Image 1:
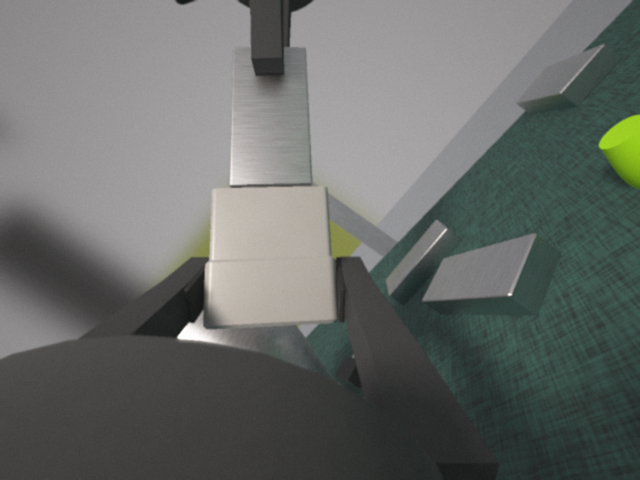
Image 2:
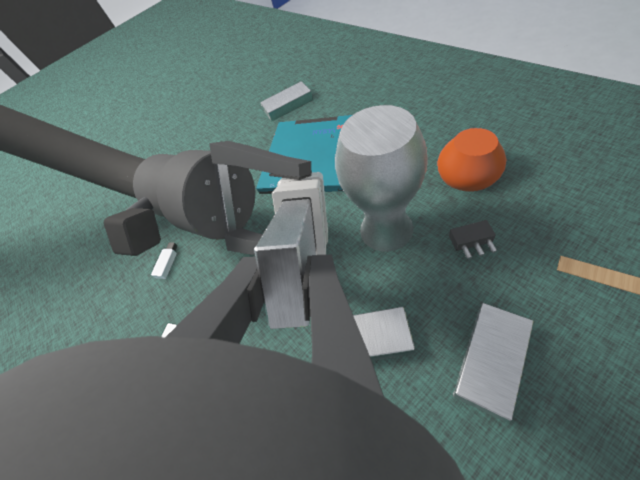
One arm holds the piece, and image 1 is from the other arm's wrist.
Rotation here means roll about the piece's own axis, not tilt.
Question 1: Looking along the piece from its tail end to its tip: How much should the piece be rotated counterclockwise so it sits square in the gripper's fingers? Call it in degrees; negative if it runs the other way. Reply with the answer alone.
-3.1
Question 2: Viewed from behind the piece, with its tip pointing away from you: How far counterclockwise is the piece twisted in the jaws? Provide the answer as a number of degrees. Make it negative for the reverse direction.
3.1
